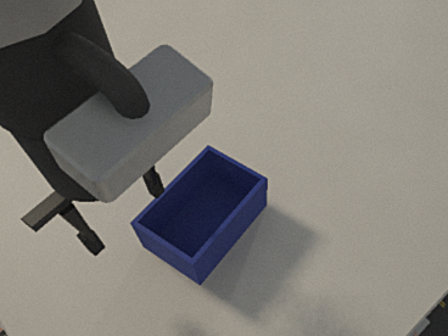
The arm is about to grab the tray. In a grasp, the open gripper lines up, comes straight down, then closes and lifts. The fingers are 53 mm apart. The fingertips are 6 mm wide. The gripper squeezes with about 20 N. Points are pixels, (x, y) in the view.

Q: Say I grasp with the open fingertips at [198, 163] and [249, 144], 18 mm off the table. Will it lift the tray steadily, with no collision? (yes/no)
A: no
